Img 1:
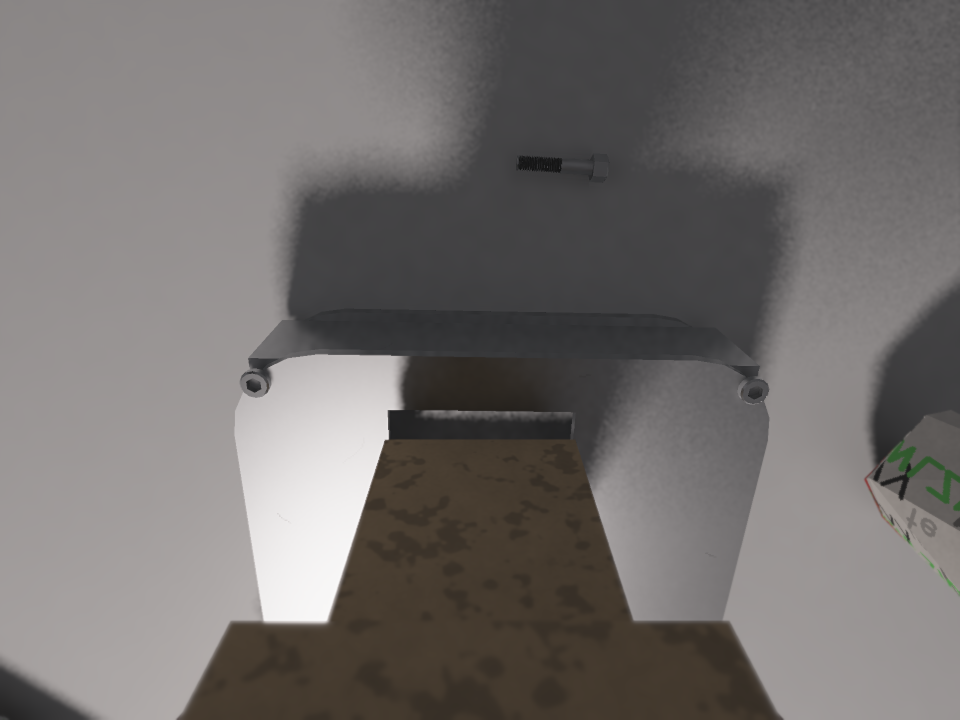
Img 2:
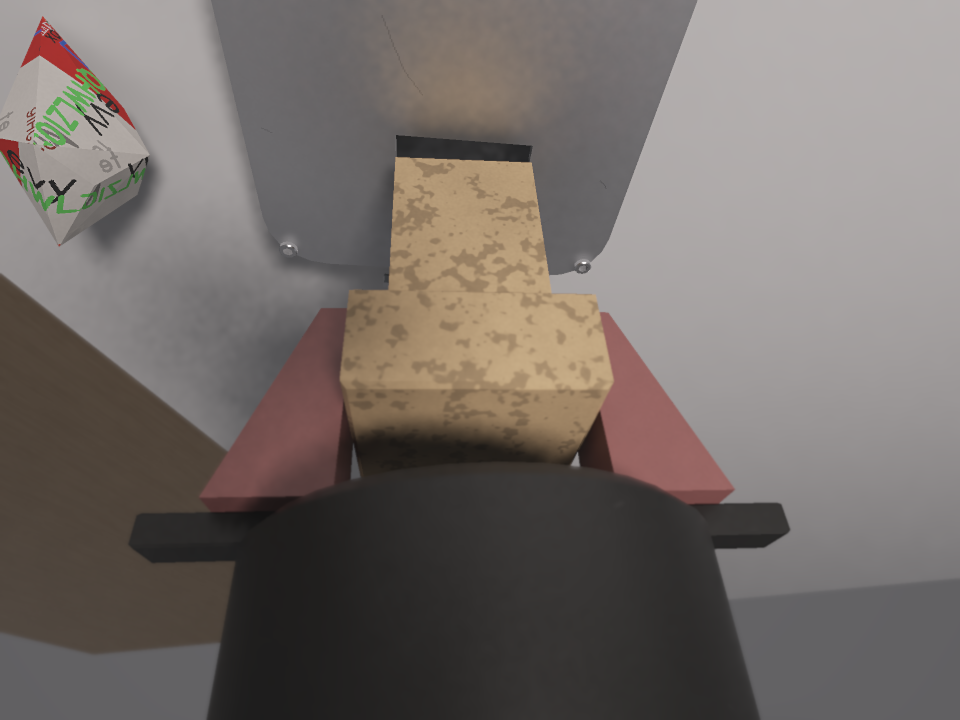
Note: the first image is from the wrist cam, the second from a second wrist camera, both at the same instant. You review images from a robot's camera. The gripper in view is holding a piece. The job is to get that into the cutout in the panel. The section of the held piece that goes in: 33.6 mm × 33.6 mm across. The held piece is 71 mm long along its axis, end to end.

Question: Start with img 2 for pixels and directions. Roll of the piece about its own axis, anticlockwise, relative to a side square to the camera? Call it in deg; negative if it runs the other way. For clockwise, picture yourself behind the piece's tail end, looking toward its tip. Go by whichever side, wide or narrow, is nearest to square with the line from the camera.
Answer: -5

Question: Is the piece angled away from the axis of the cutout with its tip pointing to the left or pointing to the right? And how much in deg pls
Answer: 1° left

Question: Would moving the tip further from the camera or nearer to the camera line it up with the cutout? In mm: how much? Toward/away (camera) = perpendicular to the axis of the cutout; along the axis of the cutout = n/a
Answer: 1 mm further

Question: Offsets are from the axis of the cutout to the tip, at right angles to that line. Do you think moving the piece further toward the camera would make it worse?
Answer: Yes

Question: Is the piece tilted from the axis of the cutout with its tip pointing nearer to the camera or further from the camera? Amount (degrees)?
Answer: 3° nearer

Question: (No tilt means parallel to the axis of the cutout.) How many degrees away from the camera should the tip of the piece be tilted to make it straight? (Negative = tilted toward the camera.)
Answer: 3°

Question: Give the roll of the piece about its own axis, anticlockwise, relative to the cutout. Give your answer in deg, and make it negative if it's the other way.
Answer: 1
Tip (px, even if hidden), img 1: (479, 515)
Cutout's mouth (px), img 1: (479, 489)
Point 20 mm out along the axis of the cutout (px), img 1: (482, 561)
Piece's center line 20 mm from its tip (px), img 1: (479, 592)
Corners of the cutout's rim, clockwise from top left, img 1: (387, 409), (575, 412), (560, 559), (393, 558)
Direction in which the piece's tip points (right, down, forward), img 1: [0.00, -0.35, 0.94]
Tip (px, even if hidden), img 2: (460, 209)
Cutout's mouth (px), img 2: (459, 197)
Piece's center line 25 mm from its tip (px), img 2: (463, 278)
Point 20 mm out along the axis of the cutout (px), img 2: (460, 245)
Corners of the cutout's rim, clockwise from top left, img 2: (395, 135), (532, 145), (512, 248), (396, 241)
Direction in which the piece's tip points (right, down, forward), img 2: [-0.05, -0.83, 0.56]
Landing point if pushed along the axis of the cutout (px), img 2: (460, 193)
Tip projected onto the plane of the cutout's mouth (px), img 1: (479, 494)
